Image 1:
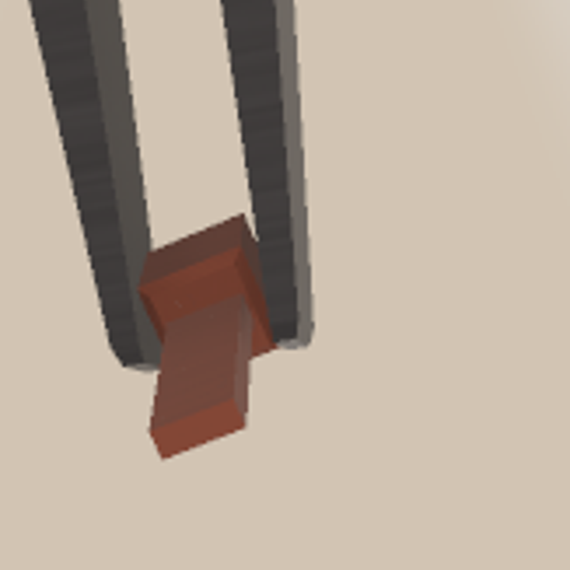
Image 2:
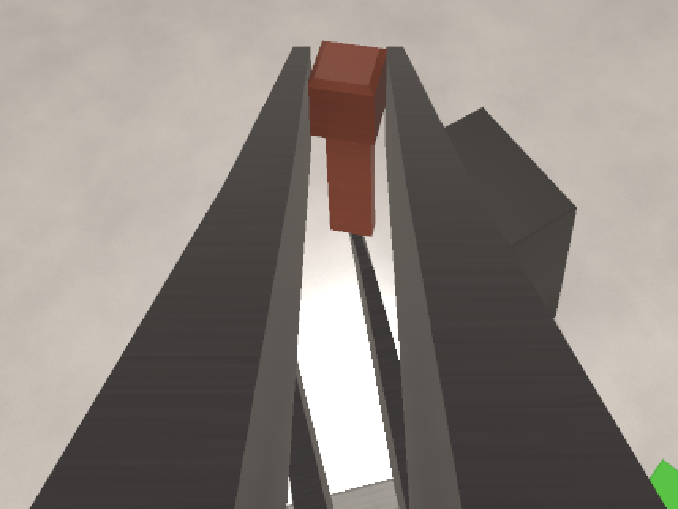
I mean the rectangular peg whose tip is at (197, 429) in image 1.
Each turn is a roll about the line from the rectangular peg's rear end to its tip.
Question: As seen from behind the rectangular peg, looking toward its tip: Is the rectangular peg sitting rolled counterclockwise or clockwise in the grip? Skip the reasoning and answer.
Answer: clockwise
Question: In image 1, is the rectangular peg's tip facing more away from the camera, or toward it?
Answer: toward
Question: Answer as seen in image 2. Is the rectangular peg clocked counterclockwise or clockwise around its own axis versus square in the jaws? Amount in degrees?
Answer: clockwise, 12.8°
